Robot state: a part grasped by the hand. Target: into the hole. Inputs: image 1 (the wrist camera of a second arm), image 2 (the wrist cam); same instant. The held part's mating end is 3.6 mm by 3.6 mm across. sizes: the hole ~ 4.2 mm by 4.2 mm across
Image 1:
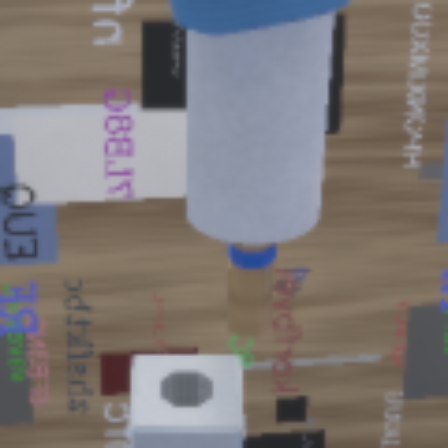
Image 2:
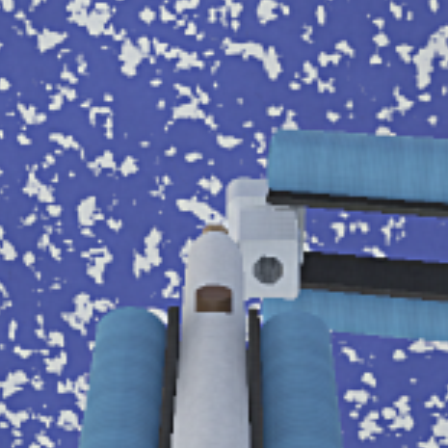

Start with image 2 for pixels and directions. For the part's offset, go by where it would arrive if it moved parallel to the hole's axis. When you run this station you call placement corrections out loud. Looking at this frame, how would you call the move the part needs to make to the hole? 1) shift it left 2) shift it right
2
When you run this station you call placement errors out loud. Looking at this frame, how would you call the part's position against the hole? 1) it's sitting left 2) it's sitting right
1
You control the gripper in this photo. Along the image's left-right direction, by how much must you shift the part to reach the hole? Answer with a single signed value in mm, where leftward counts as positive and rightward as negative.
-7 mm
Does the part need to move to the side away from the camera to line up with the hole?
Yes
